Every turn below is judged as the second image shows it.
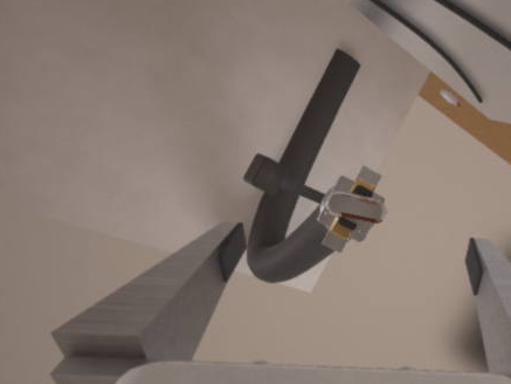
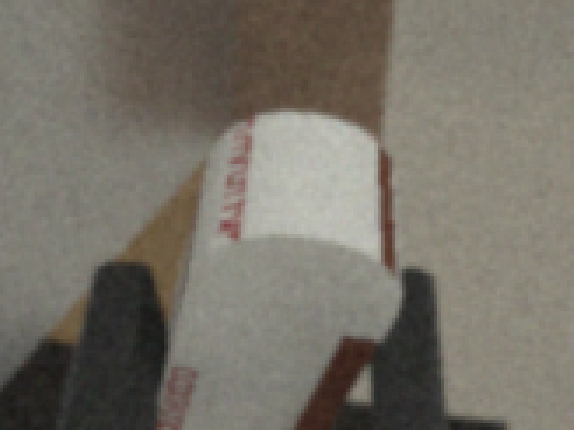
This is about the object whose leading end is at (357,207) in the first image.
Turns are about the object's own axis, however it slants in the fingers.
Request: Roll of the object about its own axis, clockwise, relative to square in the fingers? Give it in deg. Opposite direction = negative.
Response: 16
